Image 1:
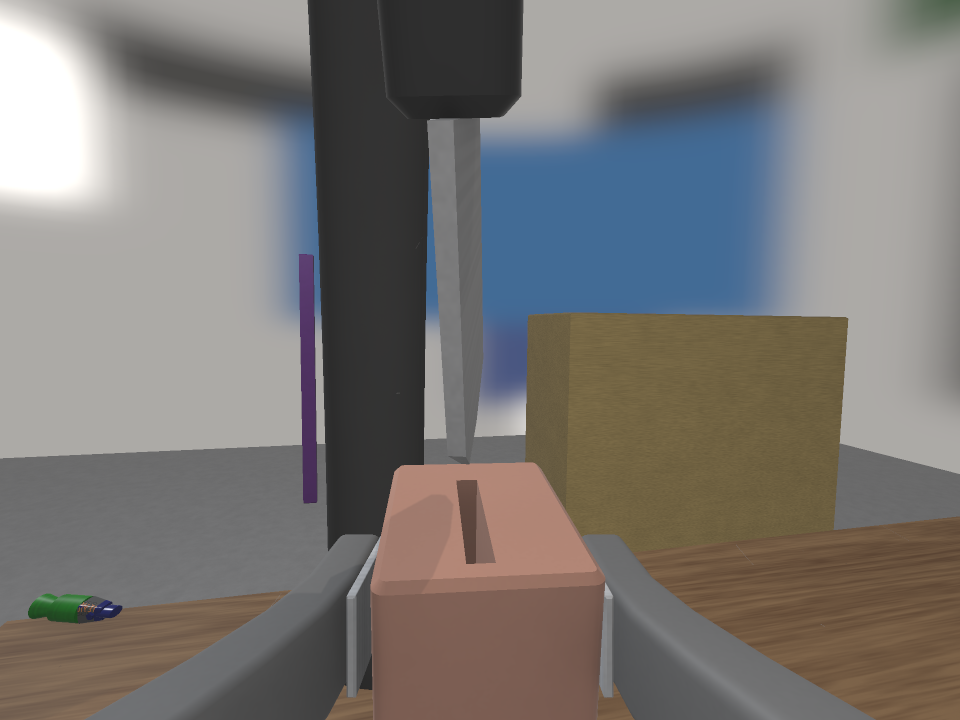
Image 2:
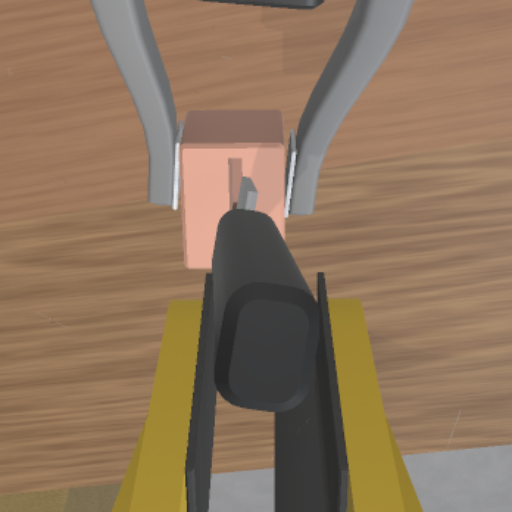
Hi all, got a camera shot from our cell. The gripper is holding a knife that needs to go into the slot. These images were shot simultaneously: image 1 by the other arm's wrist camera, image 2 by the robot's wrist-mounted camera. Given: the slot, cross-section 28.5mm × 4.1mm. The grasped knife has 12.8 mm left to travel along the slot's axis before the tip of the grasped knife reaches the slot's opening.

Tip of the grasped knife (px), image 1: (469, 441)
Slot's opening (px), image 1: (472, 514)
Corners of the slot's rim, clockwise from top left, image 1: (456, 480), (476, 479), (495, 562), (466, 564)
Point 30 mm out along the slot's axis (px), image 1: (474, 335)
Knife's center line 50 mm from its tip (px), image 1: (458, 83)
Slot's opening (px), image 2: (236, 201)
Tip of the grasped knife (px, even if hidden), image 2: (237, 219)
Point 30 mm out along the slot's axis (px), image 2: (233, 250)
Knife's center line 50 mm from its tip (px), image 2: (244, 249)
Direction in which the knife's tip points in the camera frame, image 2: [-0.06, -0.08, 0.99]
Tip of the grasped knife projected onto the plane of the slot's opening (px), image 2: (238, 200)
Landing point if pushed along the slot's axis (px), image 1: (468, 515)

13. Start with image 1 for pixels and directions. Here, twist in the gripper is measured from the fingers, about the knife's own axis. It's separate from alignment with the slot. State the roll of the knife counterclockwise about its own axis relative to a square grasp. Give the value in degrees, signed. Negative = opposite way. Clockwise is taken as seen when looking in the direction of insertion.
-10

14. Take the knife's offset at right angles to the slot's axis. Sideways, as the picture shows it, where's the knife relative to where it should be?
Too far left

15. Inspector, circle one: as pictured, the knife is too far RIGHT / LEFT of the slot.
Left

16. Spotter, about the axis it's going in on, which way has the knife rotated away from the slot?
Clockwise

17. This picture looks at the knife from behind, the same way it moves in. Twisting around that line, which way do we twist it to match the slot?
Counterclockwise.

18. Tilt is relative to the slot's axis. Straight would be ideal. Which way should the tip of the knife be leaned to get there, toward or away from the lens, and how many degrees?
Toward the lens, 20°

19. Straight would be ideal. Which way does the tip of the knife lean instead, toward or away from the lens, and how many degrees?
Away from the lens, 20°

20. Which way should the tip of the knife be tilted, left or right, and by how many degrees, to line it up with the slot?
Left, 2 degrees

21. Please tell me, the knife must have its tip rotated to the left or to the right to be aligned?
To the left.

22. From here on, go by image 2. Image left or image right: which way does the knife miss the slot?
Image right
